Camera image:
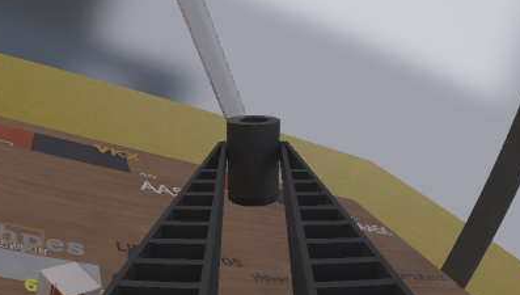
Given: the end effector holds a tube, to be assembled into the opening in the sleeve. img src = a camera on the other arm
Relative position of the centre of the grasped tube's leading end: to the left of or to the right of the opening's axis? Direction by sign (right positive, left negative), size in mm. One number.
-7

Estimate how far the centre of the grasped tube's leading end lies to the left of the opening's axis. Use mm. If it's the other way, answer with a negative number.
7

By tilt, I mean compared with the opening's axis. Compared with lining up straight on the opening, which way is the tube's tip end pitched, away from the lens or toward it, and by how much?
Away from the lens, 32°

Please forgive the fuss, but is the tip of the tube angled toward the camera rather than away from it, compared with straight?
No

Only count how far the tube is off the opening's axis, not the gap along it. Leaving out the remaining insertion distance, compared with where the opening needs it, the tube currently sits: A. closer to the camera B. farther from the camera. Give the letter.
A

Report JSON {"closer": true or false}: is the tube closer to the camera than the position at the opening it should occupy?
{"closer": true}

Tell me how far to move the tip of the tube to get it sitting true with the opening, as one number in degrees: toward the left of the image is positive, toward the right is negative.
15°
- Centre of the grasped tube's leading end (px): [235, 115]
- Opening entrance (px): [253, 119]
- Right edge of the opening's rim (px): [269, 119]
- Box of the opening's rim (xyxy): [237, 117, 269, 122]
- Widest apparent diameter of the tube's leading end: 22 px
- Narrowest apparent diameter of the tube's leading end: 14 px
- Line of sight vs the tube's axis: 51 degrees
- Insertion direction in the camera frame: [0.00, 0.96, 0.27]
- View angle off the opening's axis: 80 degrees
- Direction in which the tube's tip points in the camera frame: [0.25, 0.65, 0.72]
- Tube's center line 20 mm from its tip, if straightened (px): [235, 62]
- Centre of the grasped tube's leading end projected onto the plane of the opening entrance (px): [235, 126]
